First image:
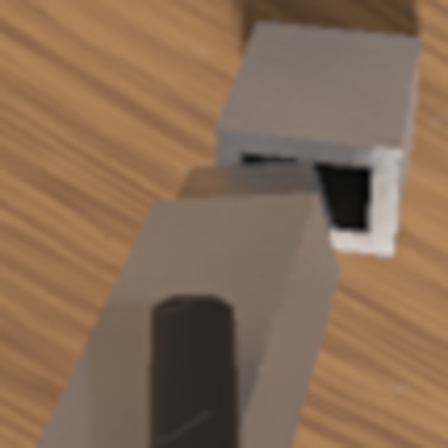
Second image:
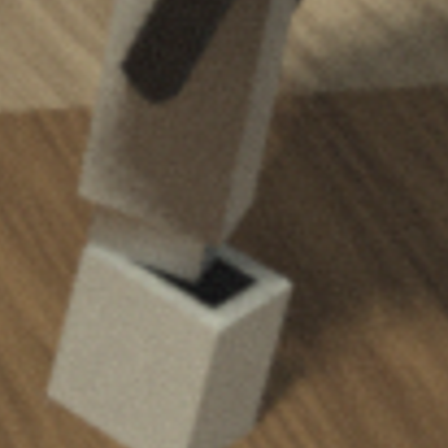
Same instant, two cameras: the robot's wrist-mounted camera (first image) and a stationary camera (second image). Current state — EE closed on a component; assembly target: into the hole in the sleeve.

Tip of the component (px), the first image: (262, 194)
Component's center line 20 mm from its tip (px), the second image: (184, 103)

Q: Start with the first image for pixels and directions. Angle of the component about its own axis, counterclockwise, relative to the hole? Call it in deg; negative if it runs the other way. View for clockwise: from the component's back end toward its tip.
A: 15

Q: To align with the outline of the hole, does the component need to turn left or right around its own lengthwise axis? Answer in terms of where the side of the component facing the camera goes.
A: Right
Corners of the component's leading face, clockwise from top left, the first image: (194, 167), (311, 159), (330, 221), (216, 226)
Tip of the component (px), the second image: (155, 244)

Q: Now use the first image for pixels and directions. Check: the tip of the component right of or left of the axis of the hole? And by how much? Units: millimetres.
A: Left, 4 mm

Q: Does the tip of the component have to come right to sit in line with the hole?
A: Yes
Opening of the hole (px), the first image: (305, 194)
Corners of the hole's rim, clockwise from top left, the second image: (115, 251), (163, 222), (260, 281), (213, 311)
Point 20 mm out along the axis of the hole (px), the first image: (267, 327)

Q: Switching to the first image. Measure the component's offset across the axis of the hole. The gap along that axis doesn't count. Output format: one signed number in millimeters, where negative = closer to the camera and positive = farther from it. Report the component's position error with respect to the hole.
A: 1

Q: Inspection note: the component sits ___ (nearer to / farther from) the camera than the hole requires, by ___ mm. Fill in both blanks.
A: Farther from, 1 mm
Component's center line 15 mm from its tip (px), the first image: (225, 293)
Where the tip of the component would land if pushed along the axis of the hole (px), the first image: (263, 191)
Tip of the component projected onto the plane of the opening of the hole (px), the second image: (154, 248)

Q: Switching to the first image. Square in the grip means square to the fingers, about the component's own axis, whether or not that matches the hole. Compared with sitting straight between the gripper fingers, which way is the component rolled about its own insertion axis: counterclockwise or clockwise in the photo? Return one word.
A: counterclockwise
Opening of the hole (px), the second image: (188, 266)
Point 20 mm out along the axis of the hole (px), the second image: (225, 125)

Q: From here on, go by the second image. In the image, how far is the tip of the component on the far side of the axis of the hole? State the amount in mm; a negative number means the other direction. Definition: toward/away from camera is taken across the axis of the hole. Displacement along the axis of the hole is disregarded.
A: 2

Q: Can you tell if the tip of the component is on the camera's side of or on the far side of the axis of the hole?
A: Far side

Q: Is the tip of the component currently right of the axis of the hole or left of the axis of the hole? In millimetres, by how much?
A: Left, 4 mm

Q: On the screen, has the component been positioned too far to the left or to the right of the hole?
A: It has been positioned too far to the left.
